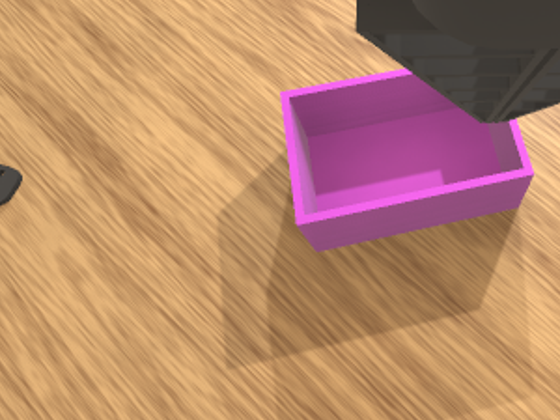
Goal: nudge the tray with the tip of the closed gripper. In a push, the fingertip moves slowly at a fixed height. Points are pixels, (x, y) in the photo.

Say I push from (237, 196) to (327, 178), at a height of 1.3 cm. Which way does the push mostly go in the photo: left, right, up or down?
right

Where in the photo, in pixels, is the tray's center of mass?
(405, 156)

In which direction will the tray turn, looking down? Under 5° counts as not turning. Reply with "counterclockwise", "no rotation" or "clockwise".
no rotation
